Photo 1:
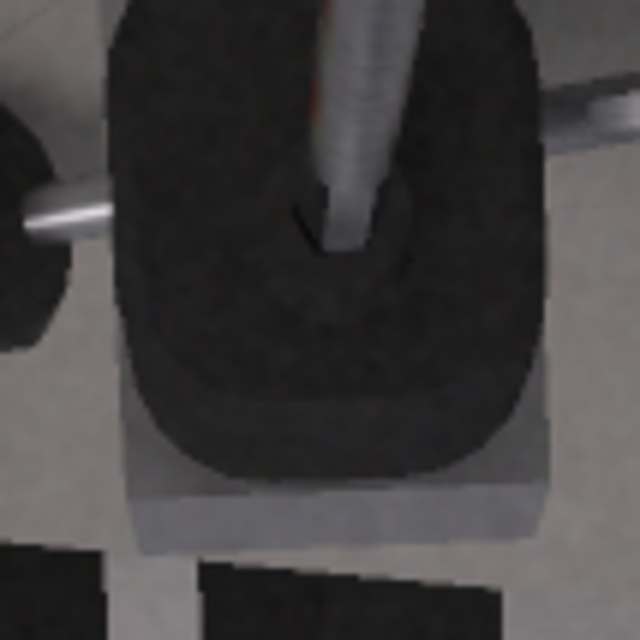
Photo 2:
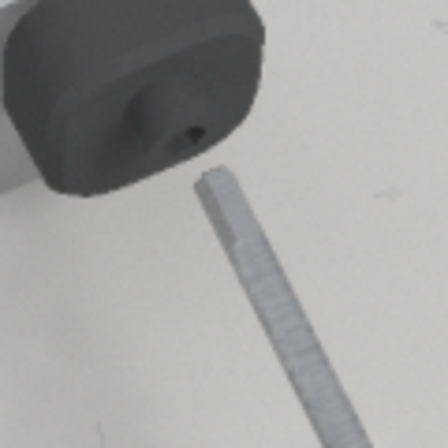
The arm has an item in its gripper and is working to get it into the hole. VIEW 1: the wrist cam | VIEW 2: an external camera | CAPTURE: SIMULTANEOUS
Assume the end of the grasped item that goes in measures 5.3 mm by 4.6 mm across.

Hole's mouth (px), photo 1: x=335, y=212
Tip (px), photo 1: x=341, y=213
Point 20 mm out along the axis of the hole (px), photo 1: x=337, y=77
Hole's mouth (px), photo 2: x=184, y=140
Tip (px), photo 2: x=211, y=177
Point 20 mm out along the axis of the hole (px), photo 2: x=262, y=275
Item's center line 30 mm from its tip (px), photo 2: x=318, y=389
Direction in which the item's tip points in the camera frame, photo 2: [-0.37, -0.78, 0.50]
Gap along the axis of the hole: 7.1 mm
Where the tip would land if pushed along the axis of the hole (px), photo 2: x=184, y=129
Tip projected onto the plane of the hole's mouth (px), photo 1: x=340, y=255

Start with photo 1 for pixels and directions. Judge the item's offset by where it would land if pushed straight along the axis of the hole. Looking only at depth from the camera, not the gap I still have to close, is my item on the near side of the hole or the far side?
It's on the near side.

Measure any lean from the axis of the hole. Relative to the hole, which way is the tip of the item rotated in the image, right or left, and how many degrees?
Left, 3 degrees

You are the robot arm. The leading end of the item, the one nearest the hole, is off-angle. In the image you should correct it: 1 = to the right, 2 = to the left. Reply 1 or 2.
1

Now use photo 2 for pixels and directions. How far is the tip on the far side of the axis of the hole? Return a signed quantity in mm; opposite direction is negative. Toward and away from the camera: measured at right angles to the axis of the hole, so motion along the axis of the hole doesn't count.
-2.7

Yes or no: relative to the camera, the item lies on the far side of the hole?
No
